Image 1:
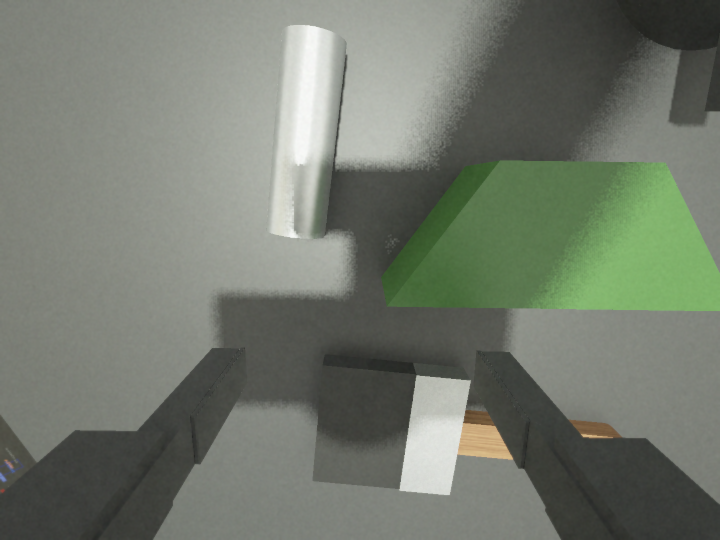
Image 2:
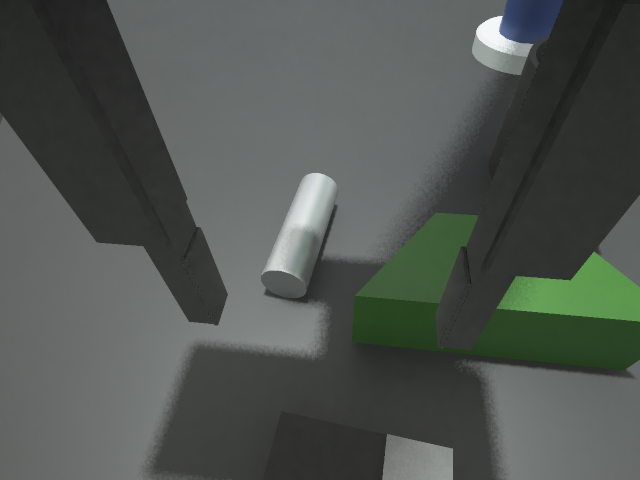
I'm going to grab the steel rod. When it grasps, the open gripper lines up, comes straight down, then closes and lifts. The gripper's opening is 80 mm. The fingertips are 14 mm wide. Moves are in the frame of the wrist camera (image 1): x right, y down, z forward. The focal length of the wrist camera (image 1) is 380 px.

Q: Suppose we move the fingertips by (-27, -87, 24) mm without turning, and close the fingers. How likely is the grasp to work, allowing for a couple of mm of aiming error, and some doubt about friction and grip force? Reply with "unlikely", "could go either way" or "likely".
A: likely
